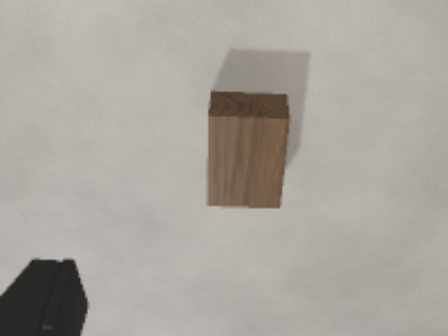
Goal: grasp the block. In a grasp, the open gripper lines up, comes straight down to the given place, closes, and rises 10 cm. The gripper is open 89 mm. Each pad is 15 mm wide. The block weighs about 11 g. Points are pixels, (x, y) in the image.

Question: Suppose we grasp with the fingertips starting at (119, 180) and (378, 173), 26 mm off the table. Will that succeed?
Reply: No
